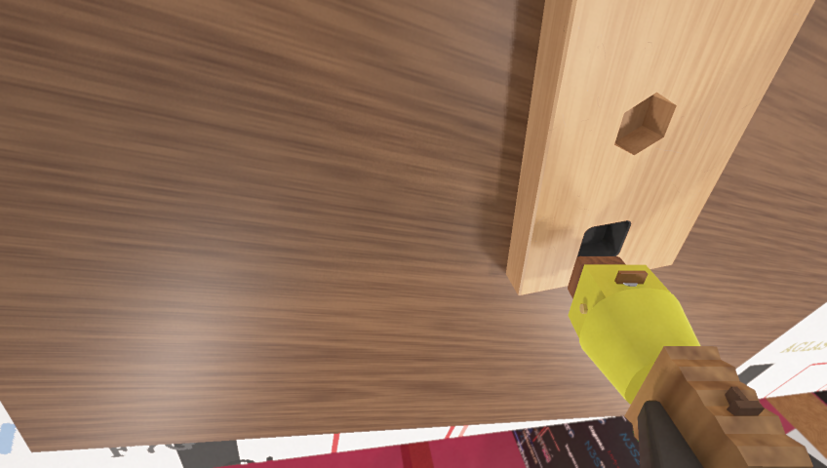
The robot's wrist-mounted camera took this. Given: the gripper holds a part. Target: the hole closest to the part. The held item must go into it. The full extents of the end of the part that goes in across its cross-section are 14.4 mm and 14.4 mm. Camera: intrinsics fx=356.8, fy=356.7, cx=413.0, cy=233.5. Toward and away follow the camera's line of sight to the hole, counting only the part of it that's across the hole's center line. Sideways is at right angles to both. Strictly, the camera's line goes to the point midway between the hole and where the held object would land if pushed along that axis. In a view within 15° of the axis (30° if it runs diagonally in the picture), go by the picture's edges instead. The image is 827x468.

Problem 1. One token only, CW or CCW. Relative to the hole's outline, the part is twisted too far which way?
CW
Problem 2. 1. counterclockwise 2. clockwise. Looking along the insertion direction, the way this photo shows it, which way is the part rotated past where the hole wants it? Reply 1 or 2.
2
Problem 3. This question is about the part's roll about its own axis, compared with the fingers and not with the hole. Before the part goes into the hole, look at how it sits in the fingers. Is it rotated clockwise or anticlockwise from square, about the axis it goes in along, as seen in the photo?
It's rotated clockwise from square.
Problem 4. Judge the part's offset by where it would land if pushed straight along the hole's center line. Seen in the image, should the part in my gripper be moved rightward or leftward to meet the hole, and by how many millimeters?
Rightward, 9 mm
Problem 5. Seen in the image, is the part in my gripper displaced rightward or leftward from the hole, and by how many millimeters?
Leftward, 9 mm
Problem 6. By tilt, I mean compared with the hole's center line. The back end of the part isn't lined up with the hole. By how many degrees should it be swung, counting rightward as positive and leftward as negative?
+4.4°
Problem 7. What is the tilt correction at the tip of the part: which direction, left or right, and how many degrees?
Left, 4.4°
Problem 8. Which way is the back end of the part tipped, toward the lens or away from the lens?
Toward the lens
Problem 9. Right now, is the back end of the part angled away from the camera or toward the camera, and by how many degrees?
Toward the camera, 12.0 degrees
